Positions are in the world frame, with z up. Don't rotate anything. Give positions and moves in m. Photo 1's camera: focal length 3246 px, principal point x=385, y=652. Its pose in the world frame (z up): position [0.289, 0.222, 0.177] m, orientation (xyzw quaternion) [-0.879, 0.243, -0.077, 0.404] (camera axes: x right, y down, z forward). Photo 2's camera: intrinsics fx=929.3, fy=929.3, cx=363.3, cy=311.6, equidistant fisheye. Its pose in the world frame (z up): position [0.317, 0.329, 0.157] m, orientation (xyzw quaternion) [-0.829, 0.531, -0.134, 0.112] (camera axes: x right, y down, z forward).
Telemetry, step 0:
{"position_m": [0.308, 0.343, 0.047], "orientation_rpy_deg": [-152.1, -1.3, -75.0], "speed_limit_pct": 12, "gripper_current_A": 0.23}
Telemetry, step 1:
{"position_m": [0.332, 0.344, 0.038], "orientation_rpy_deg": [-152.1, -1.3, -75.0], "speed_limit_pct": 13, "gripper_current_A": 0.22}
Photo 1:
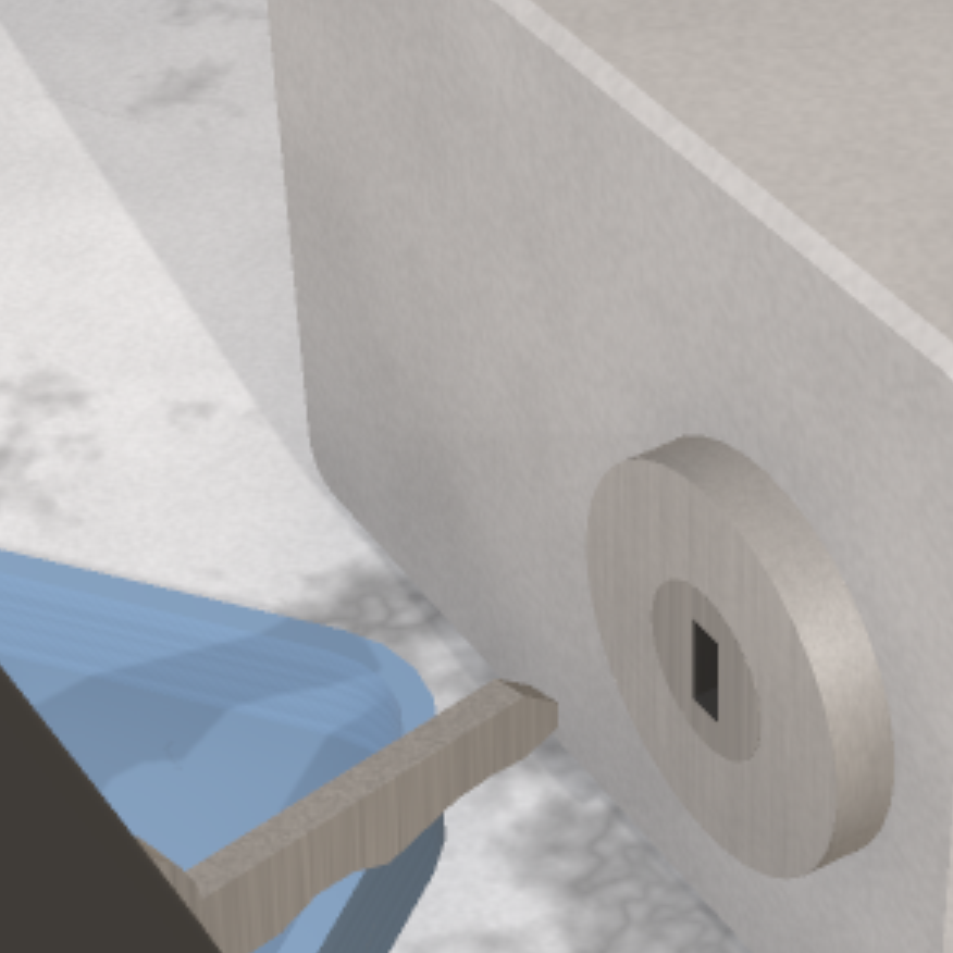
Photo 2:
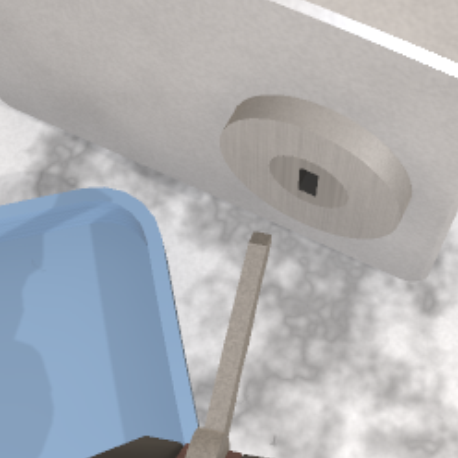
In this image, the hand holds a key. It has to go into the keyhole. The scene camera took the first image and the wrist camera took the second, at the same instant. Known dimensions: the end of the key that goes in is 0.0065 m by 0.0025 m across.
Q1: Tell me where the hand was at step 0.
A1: [0.308, 0.343, 0.047]

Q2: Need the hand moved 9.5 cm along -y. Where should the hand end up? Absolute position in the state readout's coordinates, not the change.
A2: [0.332, 0.249, 0.038]

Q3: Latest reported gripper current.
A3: 0.22 A

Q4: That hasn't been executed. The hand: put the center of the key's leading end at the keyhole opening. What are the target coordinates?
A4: [0.343, 0.342, 0.037]
